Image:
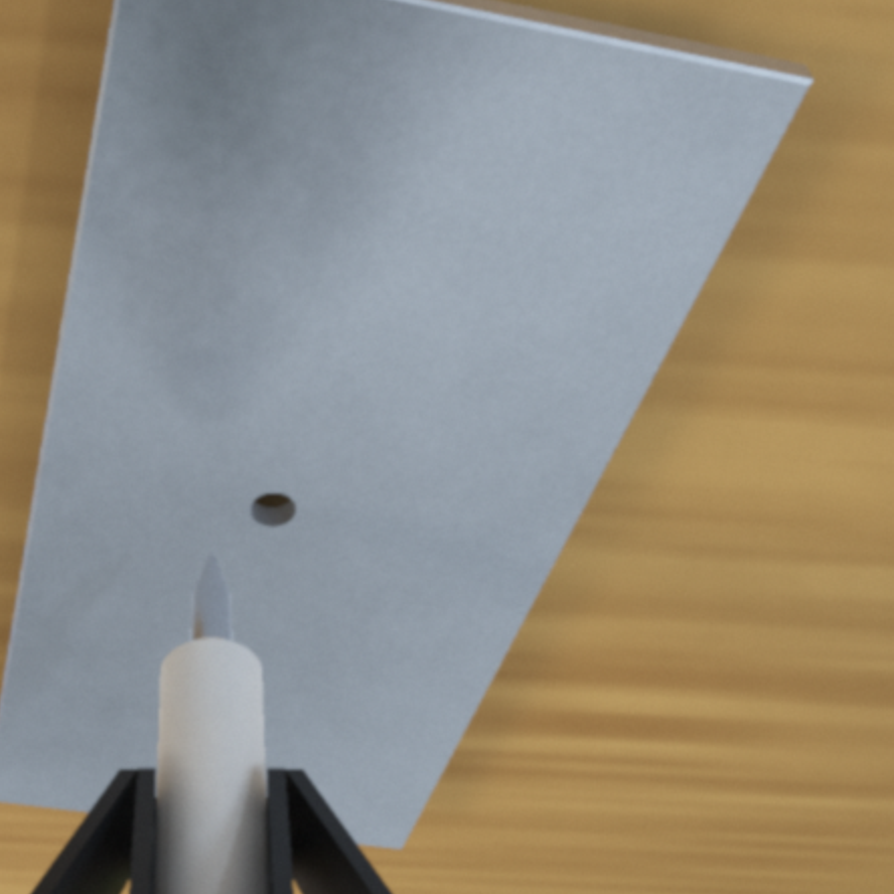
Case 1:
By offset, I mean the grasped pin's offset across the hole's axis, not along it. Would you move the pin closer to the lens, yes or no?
No

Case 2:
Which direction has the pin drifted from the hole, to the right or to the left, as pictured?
It has drifted to the left.

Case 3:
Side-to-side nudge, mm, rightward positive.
7 mm
